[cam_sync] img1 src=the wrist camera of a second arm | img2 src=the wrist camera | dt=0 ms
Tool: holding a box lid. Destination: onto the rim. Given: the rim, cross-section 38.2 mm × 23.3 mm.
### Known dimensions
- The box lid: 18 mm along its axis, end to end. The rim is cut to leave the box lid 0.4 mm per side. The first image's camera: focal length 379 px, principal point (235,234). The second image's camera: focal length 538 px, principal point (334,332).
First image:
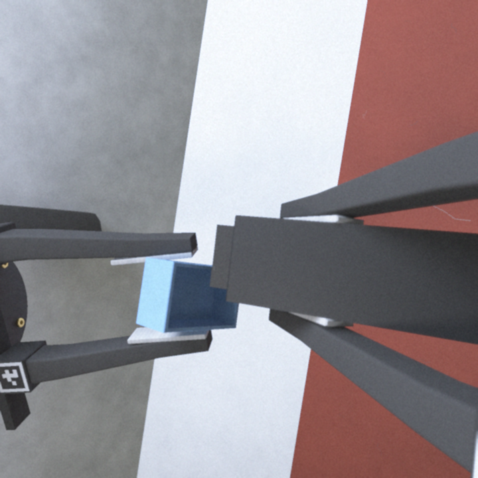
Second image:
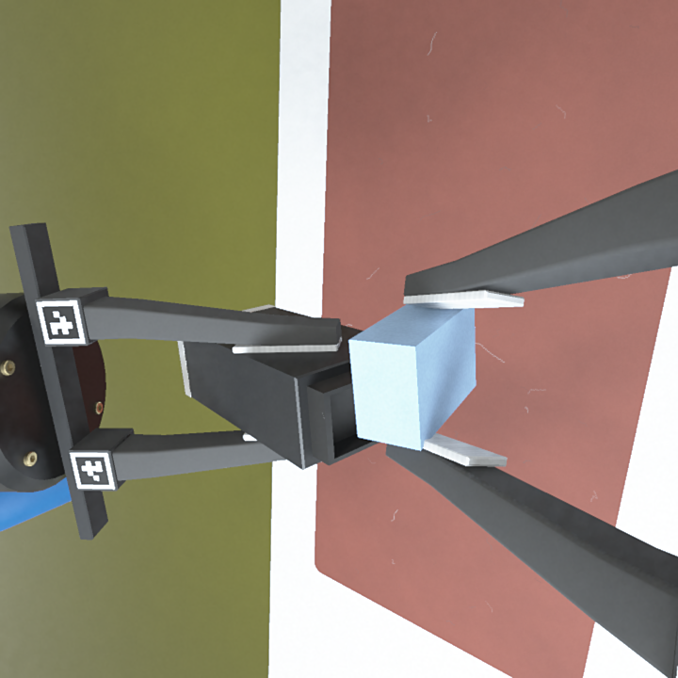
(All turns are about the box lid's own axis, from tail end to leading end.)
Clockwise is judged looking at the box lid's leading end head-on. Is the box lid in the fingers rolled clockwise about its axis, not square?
Yes

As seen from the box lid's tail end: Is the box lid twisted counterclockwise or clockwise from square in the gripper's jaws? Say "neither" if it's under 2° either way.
Counterclockwise

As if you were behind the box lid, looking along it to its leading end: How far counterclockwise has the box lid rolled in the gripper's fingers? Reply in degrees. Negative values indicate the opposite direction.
22
